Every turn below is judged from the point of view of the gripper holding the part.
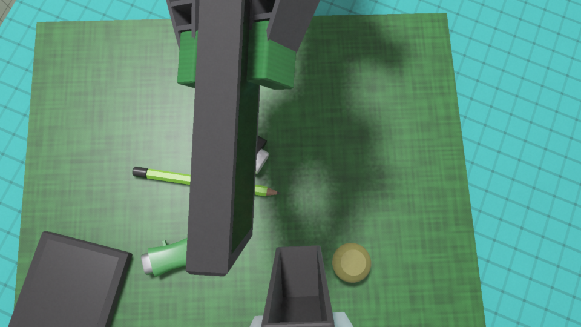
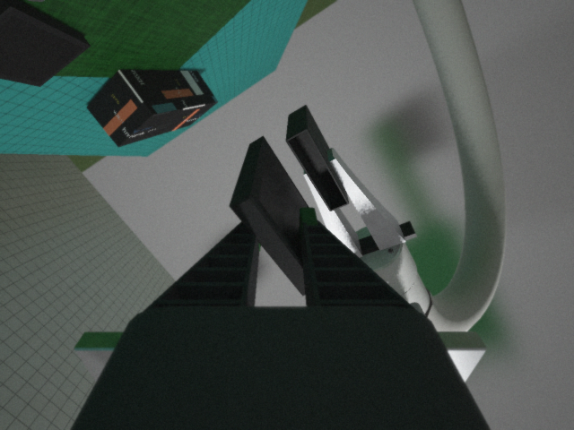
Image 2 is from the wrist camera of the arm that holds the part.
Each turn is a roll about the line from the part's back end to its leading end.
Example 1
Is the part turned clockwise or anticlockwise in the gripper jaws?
Anticlockwise
